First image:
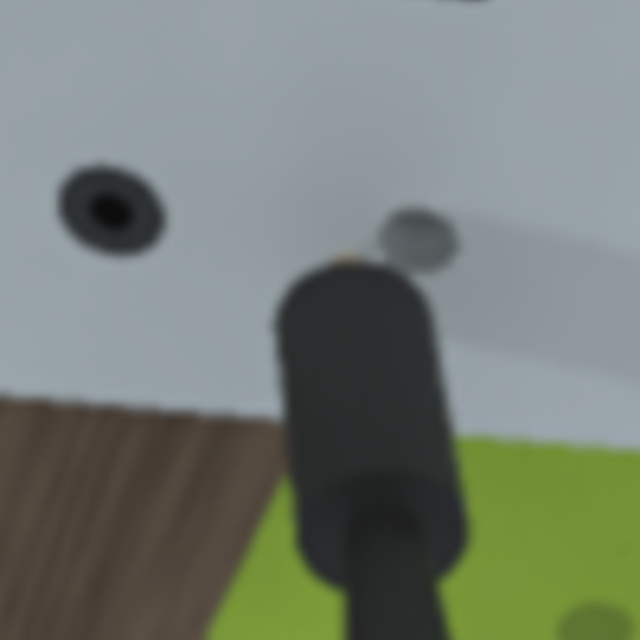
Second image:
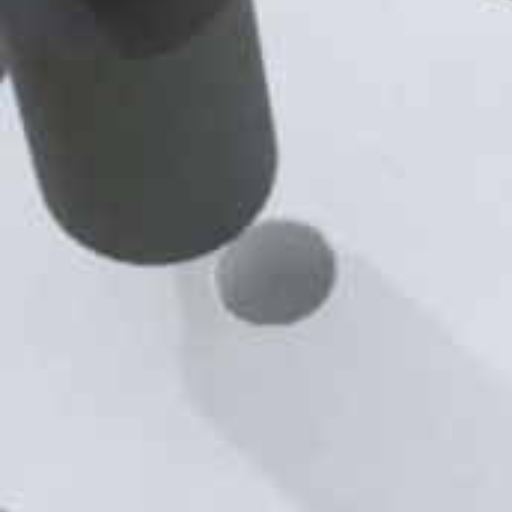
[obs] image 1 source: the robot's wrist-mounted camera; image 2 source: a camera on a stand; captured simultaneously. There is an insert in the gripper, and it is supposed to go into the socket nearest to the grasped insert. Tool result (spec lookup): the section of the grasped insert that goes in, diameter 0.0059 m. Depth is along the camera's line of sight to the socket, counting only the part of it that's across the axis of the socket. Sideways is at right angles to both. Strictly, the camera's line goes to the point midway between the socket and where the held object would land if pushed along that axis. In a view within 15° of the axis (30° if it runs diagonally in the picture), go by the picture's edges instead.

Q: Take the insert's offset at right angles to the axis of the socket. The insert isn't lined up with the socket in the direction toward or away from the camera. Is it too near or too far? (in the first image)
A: Too far
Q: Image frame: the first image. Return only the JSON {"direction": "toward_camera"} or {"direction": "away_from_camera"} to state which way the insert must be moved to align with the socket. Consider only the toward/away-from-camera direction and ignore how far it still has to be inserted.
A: {"direction": "toward_camera"}
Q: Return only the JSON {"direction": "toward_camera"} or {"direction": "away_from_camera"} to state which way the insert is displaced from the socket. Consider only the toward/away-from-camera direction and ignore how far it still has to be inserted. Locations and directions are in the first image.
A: {"direction": "away_from_camera"}
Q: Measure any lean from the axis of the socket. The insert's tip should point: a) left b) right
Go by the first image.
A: b
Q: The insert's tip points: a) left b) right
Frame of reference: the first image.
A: a
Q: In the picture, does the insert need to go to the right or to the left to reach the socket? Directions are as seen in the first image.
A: It needs to go to the right.
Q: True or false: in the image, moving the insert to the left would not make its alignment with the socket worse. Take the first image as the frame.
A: False
